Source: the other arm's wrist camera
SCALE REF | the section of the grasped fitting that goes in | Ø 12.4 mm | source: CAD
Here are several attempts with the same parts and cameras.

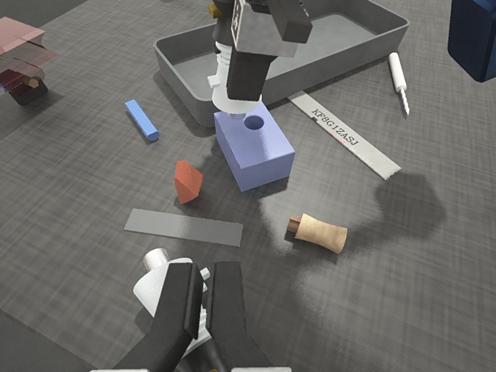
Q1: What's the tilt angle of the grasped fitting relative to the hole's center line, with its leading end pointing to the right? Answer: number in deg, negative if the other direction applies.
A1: 0
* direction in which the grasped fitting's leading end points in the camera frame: [-0.02, 0.56, 0.83]

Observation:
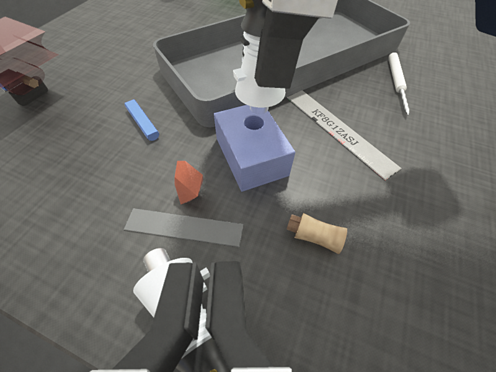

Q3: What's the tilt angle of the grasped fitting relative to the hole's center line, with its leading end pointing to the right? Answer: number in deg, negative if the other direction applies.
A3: 0
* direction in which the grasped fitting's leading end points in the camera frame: [-0.02, 0.56, 0.83]

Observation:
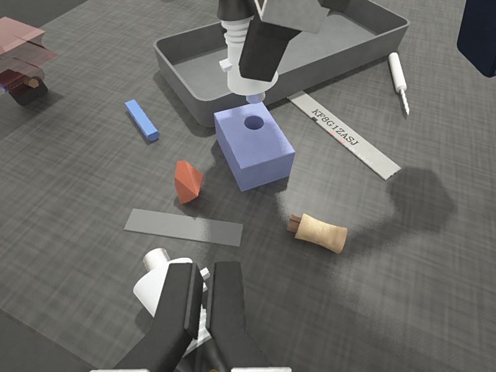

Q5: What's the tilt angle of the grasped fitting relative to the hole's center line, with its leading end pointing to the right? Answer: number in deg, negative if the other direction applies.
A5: +11
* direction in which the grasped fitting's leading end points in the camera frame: [0.18, 0.57, 0.80]

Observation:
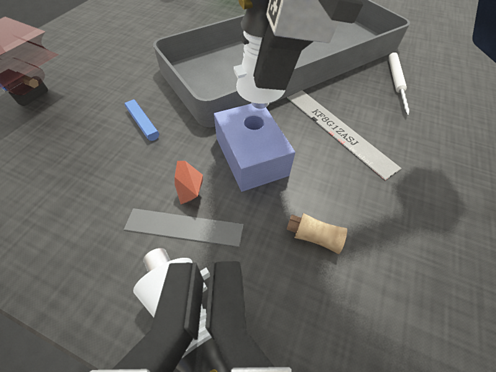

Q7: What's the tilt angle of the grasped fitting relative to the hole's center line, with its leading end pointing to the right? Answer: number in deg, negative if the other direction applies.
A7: +1
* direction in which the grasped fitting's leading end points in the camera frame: [0.00, 0.49, 0.87]

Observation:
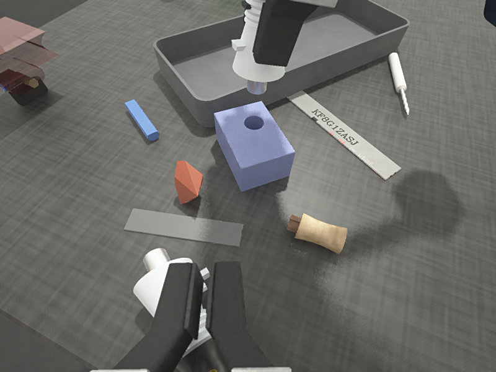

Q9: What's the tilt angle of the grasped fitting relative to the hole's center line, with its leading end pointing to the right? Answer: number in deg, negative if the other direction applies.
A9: -3
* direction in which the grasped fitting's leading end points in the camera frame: [-0.08, 0.64, 0.77]

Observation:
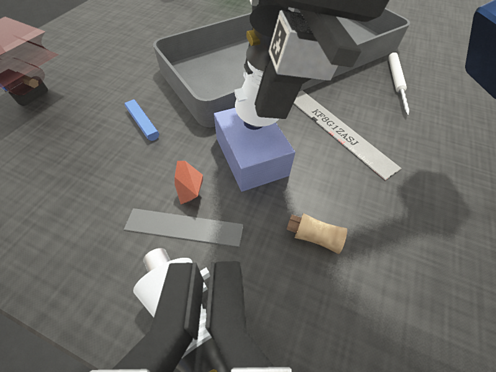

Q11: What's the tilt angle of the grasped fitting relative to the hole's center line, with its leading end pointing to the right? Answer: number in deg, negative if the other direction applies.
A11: -5
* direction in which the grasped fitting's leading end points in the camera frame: [-0.09, 0.42, 0.90]

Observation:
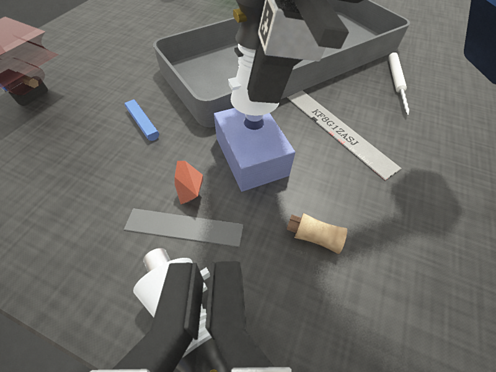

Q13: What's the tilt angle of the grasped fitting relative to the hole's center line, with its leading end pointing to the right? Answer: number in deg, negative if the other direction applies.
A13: 0
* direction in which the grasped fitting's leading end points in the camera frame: [-0.02, 0.56, 0.83]

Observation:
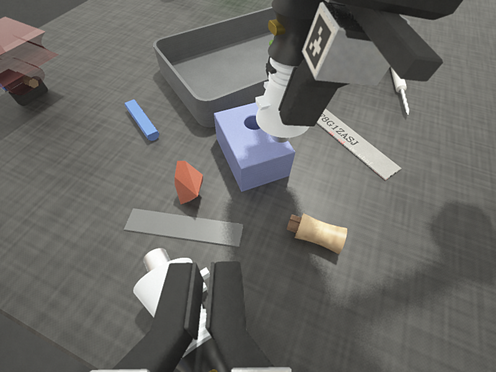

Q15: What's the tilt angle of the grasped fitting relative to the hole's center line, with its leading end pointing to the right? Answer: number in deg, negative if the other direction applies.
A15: 0
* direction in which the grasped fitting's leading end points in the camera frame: [-0.02, 0.57, 0.82]
